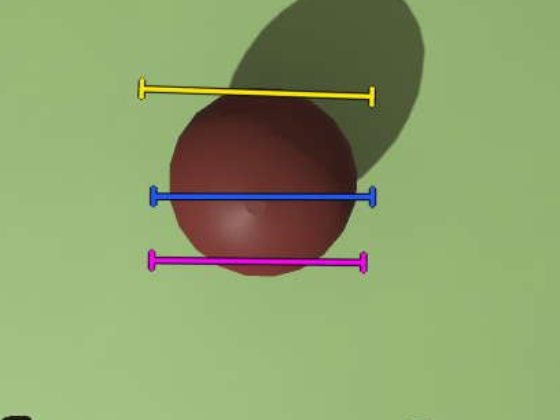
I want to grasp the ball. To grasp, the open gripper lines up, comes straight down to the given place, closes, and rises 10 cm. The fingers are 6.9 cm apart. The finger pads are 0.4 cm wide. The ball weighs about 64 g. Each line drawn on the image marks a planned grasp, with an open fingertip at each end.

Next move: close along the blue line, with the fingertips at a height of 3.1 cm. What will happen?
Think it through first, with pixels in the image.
Open fingertips: (153, 196) and (372, 196)
Way in: clear.
The fingers overlap it by 2.7 cm from their tips.
Width at the pads: 5.8 cm
Once gripped, the pads press on it about 10° from head-on.
Weight: about 64 g
Center of mass: (263, 182), 0.4 cm horizontally from the middle of where it's gripped
The pads can hold that.
Answer: It's held firmly, and lifts cleanly.
